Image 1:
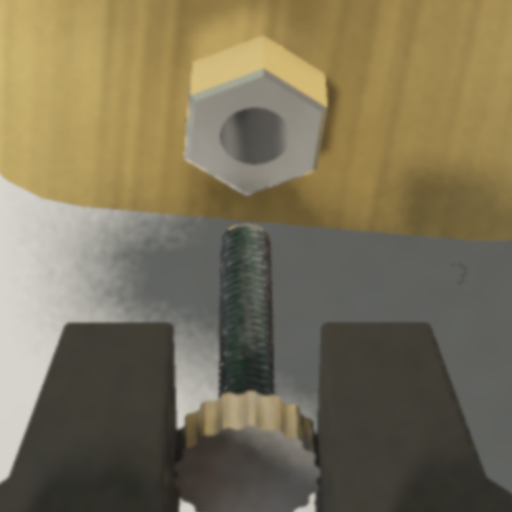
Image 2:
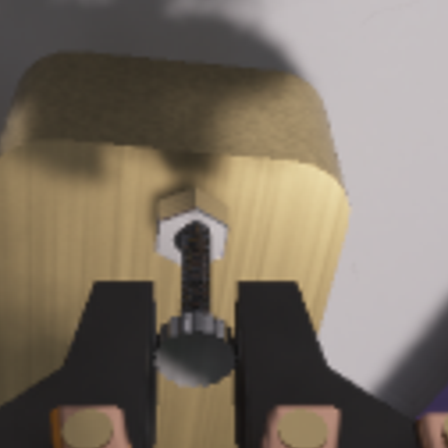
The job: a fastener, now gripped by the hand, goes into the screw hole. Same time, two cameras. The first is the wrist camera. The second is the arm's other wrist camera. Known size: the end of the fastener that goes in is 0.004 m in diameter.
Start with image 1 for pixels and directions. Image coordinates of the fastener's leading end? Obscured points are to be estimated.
x=245, y=242
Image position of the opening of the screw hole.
x=254, y=136
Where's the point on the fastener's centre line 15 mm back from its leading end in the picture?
x=246, y=379
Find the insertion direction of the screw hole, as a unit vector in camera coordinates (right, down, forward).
[0.00, -0.58, 0.82]
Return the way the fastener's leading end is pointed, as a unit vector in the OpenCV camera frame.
[-0.01, -0.59, 0.81]
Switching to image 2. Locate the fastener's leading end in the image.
x=196, y=231
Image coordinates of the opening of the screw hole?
x=191, y=240
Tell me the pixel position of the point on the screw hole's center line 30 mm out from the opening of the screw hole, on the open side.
x=190, y=400
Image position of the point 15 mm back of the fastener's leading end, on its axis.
x=196, y=306
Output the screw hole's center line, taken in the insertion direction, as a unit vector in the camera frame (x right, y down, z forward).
[0.00, -0.58, 0.81]
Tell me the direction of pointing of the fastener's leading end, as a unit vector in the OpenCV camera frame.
[0.01, -0.58, 0.82]
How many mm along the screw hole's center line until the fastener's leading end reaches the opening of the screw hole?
5.4 mm
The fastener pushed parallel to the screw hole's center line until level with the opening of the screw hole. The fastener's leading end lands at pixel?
x=196, y=207
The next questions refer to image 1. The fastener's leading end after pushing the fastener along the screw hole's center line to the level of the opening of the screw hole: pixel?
x=245, y=199
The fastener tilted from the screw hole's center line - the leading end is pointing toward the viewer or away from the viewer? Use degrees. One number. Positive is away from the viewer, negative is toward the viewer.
-1
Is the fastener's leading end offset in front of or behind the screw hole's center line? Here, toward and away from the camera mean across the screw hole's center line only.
behind
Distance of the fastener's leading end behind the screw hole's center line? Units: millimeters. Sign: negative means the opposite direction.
6.2
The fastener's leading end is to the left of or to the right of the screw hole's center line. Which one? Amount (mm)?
0.7 mm left
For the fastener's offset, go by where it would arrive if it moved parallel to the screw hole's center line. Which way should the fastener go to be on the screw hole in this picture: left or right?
right
